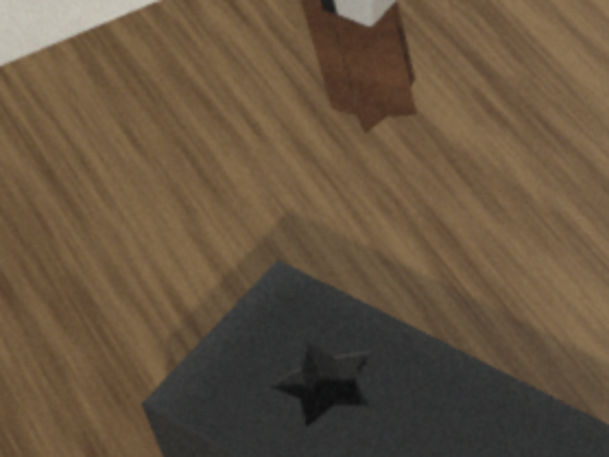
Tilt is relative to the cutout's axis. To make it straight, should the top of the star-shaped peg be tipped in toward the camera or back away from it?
It should be tipped 5 degrees in toward the camera.

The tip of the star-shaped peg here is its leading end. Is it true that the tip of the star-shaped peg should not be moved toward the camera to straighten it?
Yes

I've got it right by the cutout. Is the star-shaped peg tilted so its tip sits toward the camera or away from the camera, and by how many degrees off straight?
Tip toward the camera, 5°

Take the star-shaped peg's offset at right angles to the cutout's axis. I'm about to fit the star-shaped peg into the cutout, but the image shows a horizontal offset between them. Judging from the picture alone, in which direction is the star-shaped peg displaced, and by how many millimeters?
Right, 15.3 mm.

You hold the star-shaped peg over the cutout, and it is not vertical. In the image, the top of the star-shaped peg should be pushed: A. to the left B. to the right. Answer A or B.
B

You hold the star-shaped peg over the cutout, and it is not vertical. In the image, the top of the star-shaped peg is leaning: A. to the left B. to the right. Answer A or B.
A

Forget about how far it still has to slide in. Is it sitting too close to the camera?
No

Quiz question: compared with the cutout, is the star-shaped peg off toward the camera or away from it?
Away from it
